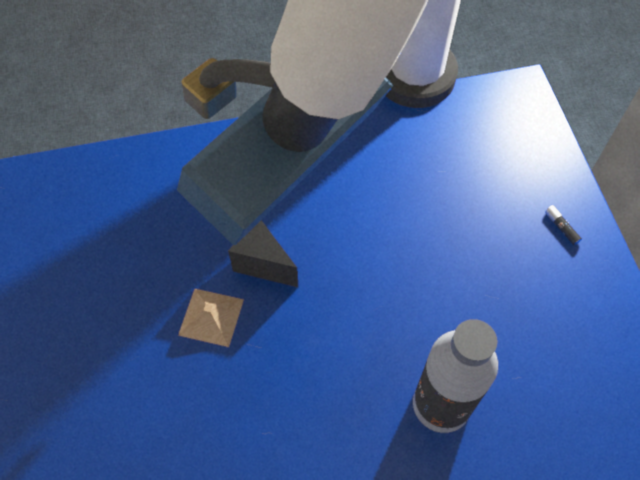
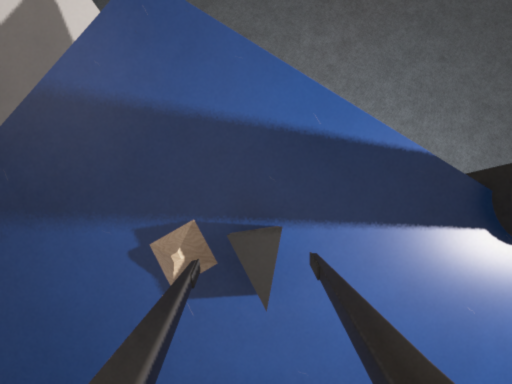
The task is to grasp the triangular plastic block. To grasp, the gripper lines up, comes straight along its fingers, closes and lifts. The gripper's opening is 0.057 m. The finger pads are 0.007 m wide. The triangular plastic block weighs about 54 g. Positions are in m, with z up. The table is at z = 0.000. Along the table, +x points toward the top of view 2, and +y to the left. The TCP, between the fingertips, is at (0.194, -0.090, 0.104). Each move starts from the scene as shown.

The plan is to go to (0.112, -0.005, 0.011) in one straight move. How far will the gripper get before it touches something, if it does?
All the way

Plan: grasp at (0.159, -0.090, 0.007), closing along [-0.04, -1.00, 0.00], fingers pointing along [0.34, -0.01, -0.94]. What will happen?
It's held firmly, and lifts cleanly.

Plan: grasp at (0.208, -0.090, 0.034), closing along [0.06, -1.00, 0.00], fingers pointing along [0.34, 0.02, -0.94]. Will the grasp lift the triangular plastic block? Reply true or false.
true
